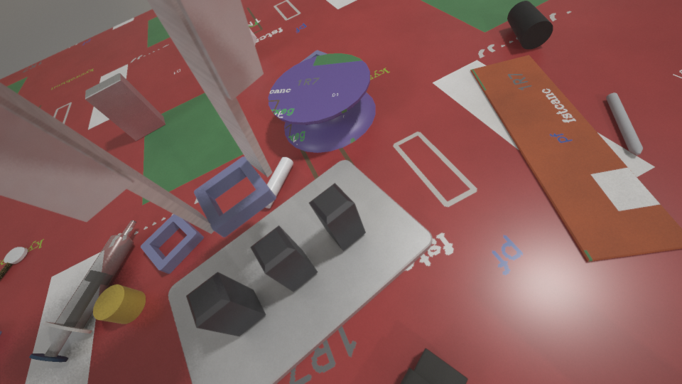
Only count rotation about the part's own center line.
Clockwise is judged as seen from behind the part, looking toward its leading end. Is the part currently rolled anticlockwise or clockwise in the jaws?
clockwise
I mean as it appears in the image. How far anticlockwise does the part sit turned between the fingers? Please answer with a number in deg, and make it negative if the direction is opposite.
-13
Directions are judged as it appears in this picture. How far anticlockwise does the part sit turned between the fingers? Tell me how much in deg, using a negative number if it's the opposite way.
-13
